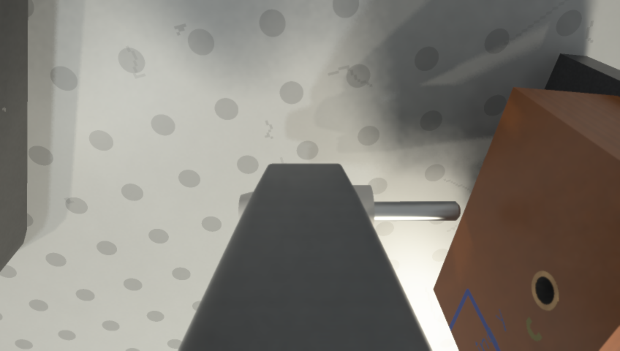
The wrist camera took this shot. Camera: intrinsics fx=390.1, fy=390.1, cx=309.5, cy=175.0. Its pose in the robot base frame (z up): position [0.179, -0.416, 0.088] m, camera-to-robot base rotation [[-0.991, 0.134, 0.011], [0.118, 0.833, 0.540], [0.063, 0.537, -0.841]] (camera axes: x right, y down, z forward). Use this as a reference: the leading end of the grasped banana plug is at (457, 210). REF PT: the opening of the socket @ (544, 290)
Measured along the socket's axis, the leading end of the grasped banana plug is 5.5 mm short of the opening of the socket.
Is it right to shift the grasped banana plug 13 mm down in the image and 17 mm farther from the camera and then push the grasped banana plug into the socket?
No. That move goes the wrong way. Tilt the grasped banana plug's back end 2° up in the image and 6° closer to the camera, pivoting on its tip. Shift the grasped banana plug 13 mm down in the image and 17 mm closer to the camera. Then push it straight in.
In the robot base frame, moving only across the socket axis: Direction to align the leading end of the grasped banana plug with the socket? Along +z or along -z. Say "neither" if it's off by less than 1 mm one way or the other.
+z
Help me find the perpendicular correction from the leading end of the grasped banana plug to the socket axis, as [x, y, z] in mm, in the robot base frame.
[-0.2, -1.0, 21.4]
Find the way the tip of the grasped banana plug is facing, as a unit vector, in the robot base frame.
[-0.99, 0.12, 0.05]
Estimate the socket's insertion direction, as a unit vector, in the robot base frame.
[-0.97, 0.22, 0.00]
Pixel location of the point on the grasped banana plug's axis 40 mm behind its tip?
(261, 211)
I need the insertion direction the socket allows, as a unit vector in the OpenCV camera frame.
[0.99, 0.06, 0.11]
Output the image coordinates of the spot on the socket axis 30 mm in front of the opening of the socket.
(358, 285)
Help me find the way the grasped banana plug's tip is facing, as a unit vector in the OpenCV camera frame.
[1.00, 0.00, 0.01]
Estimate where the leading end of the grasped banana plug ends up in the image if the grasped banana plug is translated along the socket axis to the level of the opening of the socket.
(483, 212)
